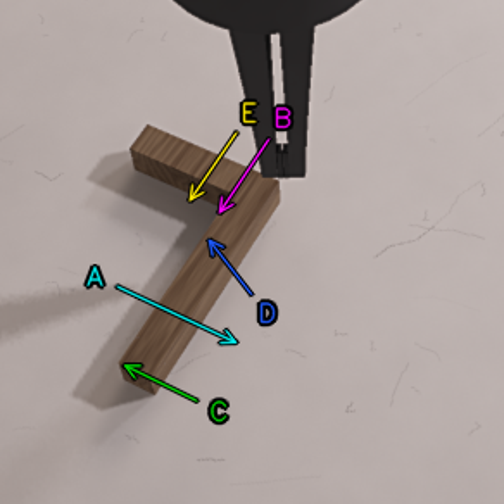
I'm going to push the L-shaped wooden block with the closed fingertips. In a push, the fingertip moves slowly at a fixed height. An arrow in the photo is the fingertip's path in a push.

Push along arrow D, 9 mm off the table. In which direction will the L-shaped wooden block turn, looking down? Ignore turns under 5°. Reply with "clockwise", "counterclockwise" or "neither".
neither
